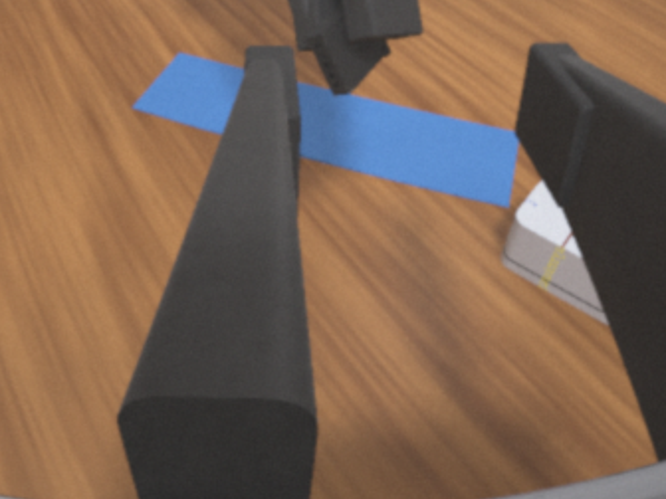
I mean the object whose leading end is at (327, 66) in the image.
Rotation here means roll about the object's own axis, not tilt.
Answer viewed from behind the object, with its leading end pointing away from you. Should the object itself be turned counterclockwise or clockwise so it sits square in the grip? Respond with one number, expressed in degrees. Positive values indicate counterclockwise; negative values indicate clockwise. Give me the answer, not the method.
-1
